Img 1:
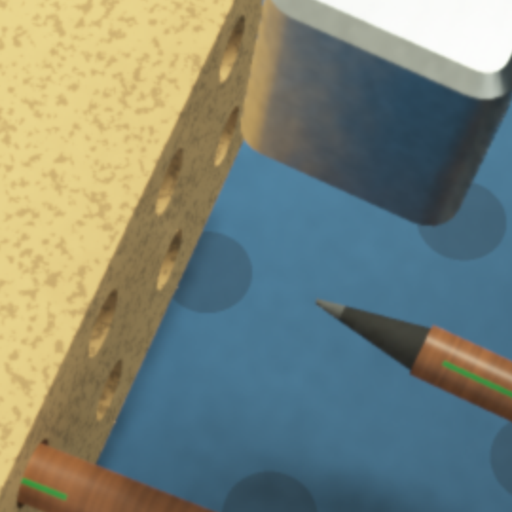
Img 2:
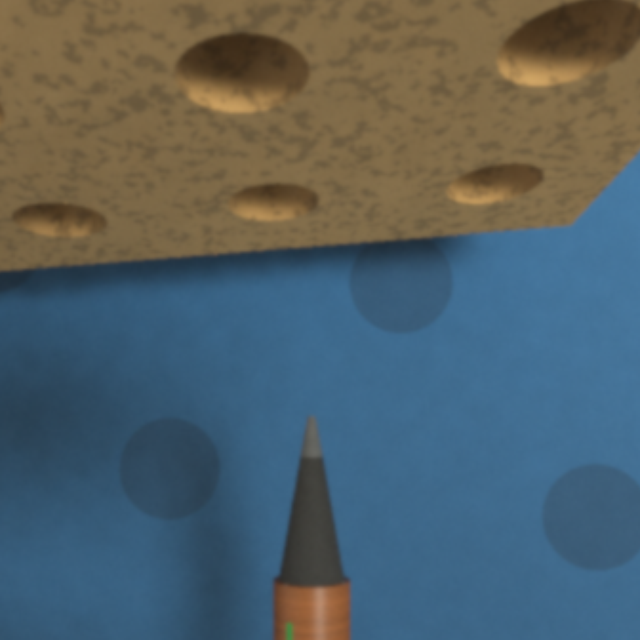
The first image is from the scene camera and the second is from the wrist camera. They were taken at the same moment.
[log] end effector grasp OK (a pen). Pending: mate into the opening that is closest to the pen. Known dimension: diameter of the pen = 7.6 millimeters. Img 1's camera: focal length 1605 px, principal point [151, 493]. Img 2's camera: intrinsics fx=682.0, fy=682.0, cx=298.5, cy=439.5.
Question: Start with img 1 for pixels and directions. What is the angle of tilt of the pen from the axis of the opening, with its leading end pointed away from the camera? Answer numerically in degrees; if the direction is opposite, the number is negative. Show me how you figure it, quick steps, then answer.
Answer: If it were straight, the pen would be seen about 85° from end-on
It's seen about 86° from end-on
Its rear end leans 86 - 85 = 1° farther from the camera, so its leading end points closer to the camera
Answer: -1
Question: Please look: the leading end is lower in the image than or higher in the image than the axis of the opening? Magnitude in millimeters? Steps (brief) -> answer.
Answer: Leading end at [316, 301], opening at [169, 259]
Gap along the axis ≈ 21.2 mm
Pushed straight in, it lands at [176, 249]
Its miss has a component of 11.6 px up in the image
Scale that way ≈ 7.16 px/mm
Offset = 11.6 / 7.16 = 1.6 mm
Answer: 1.6 mm higher
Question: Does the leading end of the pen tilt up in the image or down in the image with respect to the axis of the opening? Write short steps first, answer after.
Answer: Leading end at [316, 301]
20 mm back along its center line: [447, 361]
If it were straight, that would be at [451, 351]
The difference has a component of 11.3 px down in the image
At about 7.31 px/mm, that's 11.3 / 7.31 = 1.5 mm
Its rear end leans asin(1.5 / 20) = 4° that way, so its leading end points up in the image
Answer: up
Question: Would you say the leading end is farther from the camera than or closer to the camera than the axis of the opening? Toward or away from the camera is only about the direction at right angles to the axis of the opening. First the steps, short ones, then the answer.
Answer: Img 1: leading end at [316, 301], opening at [169, 259]
Img 2: leading end at [311, 416], opening at [273, 203]
Let g be the gap along the axis, d the offset away from img 1's camera, and s the offset downward in img 1
s ≈ -1.6 mm
In img 1 it looks 21.2 mm out along the axis: 0.98 g + 0.18 d = 21.2
In img 2 it looks 2.5 mm across the axis (right is positive): 0.5 d - 0.87 s = 2.5
Solving: g = 21.2 mm, d = 2.2 mm
Answer: farther
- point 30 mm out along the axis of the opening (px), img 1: [370, 334]
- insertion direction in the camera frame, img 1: [-0.92, -0.36, 0.14]
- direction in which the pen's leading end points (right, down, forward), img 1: [-0.90, -0.43, 0.11]
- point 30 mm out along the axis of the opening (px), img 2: [291, 508]
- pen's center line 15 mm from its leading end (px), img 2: [311, 568]
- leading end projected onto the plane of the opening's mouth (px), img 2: [298, 206]
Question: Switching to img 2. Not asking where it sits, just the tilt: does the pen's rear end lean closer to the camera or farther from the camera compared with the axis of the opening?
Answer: farther
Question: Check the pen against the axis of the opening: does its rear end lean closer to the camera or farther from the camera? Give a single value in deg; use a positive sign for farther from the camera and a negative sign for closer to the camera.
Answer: +3
